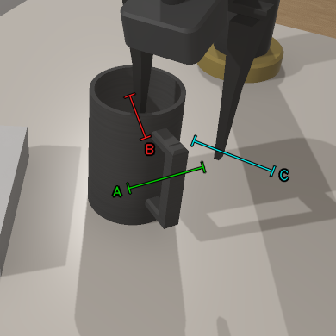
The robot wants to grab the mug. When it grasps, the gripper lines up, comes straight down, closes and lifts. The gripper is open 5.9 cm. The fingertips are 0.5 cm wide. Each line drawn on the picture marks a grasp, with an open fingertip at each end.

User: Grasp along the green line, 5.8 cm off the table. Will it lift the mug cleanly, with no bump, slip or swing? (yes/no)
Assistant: yes
